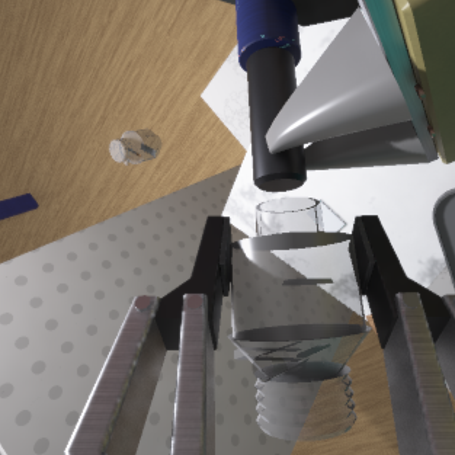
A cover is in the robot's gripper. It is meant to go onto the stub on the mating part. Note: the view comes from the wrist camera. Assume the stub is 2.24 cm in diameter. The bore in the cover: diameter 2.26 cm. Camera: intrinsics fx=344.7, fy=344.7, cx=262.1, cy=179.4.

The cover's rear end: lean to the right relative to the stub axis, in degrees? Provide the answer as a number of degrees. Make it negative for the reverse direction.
0
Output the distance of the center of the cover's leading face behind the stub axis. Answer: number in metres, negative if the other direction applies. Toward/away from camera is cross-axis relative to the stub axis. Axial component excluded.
0.0000
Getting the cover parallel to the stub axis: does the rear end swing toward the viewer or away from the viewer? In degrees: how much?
0 degrees
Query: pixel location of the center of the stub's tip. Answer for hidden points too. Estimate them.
(280, 186)
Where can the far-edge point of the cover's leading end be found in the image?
(287, 212)
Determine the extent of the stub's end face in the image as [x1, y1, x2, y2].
[258, 178, 302, 192]
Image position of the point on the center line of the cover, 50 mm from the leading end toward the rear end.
(299, 340)
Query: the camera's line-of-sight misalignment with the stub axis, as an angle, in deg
73 degrees
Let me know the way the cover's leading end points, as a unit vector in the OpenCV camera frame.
[-0.06, -0.95, 0.31]
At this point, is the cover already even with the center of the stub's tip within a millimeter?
No
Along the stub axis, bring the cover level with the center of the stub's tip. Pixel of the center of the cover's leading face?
(285, 185)
